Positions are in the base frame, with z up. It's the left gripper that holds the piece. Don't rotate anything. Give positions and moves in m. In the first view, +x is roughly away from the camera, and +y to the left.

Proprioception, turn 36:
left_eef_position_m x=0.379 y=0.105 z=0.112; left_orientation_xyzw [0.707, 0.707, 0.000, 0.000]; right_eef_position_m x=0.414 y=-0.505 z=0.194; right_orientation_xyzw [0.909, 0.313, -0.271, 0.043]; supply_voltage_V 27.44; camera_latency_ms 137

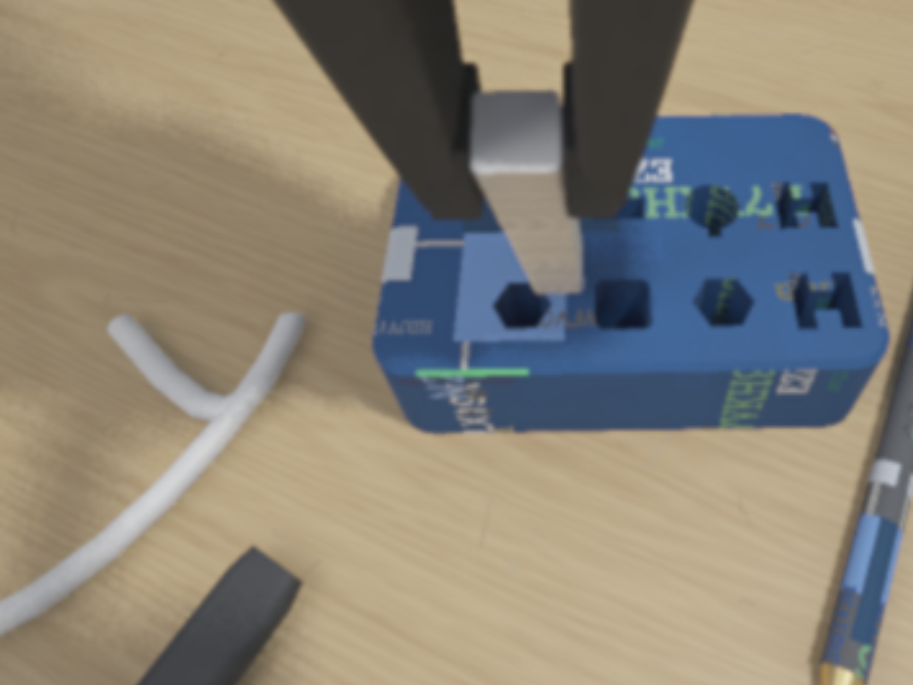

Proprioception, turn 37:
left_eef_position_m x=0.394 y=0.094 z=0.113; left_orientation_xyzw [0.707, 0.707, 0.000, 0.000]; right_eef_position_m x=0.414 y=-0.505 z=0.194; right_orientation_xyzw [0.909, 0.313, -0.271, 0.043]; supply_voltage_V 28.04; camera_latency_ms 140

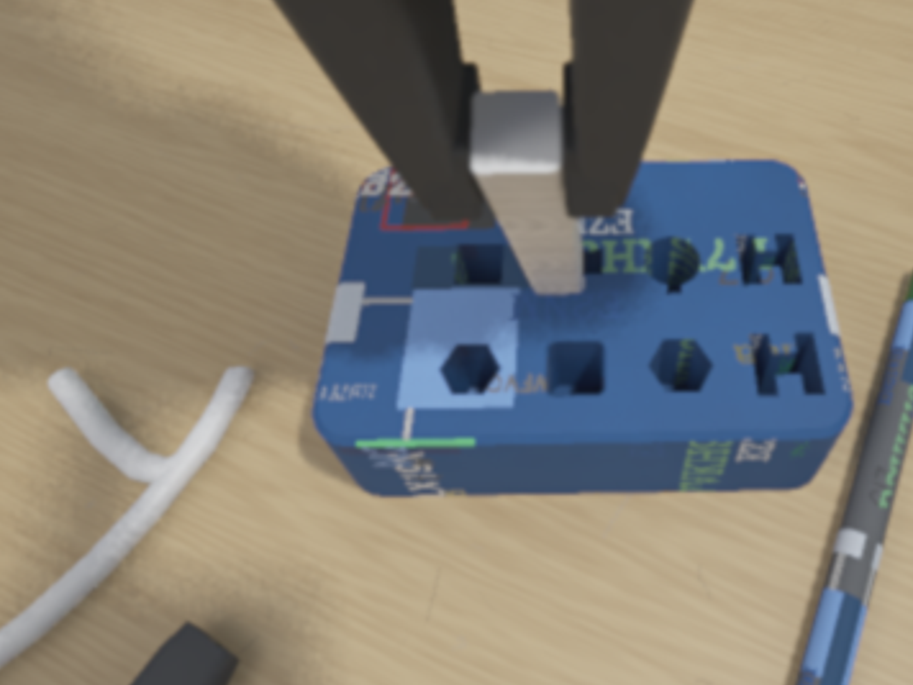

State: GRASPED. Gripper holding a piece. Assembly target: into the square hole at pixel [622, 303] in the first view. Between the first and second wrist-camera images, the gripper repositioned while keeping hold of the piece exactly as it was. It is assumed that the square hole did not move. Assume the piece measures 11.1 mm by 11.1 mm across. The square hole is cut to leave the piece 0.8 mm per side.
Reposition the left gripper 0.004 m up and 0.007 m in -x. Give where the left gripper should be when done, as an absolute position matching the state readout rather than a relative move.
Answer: x=0.387 y=0.094 z=0.117
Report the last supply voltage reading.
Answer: 28.04 V
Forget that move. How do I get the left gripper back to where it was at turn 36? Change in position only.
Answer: x=-0.015 y=0.011 z=-0.001
